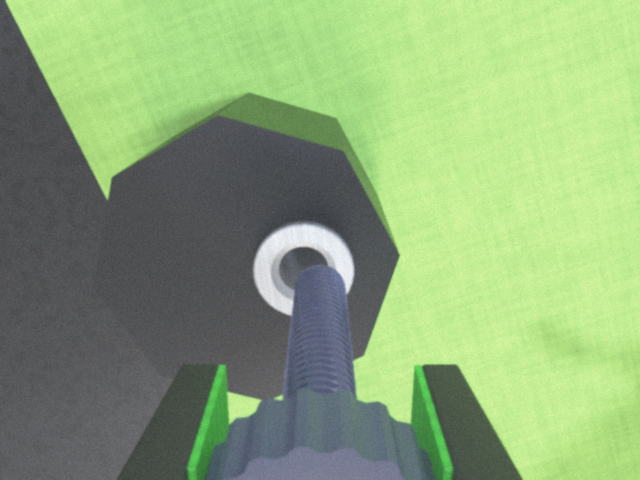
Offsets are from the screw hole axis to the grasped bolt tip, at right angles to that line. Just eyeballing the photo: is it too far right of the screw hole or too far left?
It's too far right.
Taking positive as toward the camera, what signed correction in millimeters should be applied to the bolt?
-3.1 mm
